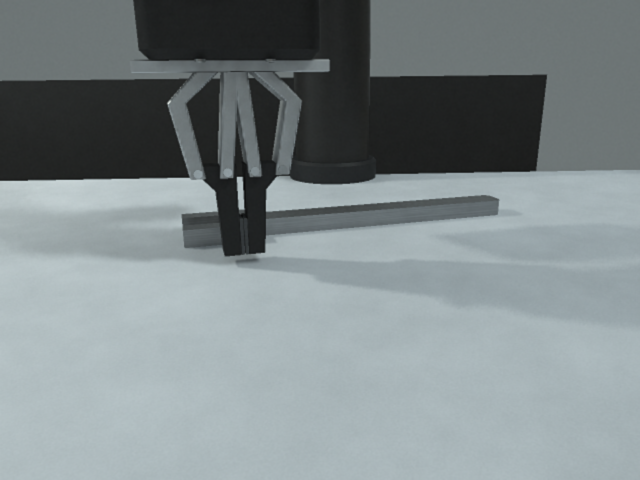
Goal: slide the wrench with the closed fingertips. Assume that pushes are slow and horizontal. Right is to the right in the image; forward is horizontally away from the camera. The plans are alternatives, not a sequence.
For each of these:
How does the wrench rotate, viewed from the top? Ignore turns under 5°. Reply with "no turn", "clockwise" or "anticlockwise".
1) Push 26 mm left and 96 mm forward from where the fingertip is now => clockwise
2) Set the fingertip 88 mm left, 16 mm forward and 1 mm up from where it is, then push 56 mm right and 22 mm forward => no turn
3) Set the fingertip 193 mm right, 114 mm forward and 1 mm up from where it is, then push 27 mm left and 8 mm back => no turn
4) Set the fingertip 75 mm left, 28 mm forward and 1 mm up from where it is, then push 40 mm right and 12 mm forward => no turn
